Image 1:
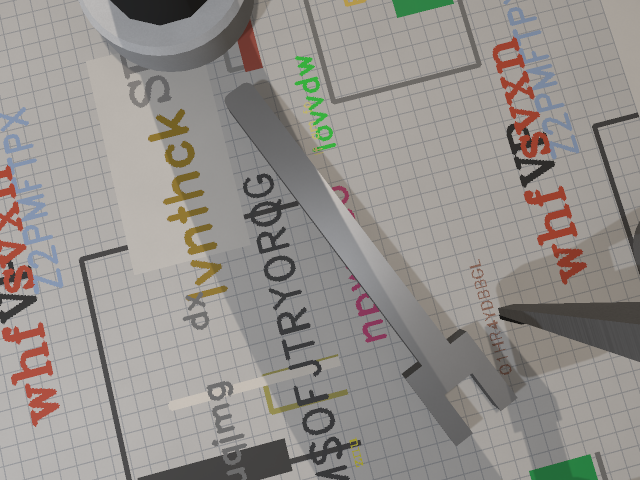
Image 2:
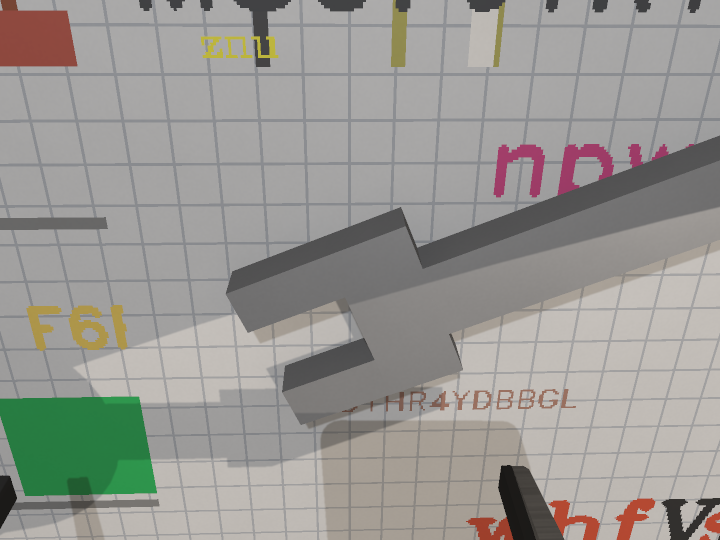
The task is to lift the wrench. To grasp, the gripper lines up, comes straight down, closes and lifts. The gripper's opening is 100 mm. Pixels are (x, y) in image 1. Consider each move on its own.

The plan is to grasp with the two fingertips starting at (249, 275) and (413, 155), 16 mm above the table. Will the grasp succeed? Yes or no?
No

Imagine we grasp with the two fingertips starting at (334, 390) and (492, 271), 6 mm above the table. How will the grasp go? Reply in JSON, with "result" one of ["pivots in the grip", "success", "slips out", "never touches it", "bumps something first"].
{"result": "success"}
